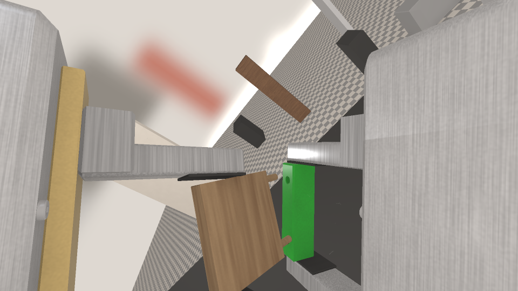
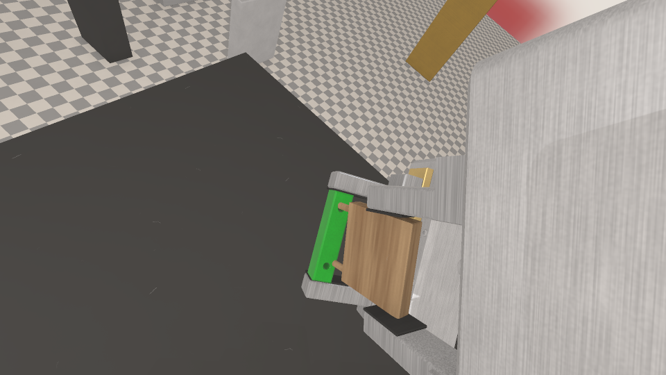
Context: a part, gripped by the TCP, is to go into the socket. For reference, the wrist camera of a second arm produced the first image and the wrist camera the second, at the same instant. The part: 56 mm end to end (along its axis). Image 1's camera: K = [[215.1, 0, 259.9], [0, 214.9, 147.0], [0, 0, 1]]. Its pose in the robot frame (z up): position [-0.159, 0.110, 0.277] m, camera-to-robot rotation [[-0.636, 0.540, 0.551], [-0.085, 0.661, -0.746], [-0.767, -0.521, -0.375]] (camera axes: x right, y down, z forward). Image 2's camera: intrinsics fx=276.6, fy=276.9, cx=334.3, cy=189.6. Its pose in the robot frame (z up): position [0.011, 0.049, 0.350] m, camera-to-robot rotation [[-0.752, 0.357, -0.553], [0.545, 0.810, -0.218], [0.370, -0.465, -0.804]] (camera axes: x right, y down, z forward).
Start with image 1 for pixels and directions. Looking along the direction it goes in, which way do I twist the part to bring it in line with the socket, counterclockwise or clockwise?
Twist it 14° clockwise.

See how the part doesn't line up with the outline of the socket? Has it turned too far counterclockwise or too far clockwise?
counterclockwise

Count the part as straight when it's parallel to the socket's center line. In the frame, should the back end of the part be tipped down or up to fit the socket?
up

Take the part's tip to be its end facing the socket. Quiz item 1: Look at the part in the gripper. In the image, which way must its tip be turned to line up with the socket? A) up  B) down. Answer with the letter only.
B

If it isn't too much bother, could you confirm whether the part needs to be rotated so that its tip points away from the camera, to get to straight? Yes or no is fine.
No

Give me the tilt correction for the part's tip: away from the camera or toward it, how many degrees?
Toward the camera, 21°
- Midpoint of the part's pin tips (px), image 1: [282, 206]
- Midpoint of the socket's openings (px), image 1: [287, 210]
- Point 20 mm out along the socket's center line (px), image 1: [257, 214]
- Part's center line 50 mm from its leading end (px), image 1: [216, 237]
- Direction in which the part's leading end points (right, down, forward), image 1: [0.65, -0.05, 0.76]
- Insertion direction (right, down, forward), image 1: [0.90, 0.00, 0.44]
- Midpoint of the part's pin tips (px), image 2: [336, 234]
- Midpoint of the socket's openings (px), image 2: [334, 237]
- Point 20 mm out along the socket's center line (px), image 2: [344, 244]
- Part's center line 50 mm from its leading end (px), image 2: [400, 266]
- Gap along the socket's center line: 3 mm
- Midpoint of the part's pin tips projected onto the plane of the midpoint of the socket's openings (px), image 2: [335, 233]
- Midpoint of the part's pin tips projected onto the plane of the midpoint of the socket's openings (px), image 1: [287, 206]

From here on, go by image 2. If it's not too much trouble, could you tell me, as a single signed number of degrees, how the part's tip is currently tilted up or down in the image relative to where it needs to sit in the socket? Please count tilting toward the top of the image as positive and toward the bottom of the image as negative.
+9°

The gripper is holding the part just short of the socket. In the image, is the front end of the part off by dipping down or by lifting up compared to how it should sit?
up

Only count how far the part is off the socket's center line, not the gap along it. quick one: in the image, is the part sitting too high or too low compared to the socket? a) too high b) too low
a

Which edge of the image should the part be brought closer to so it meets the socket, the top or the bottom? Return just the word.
bottom
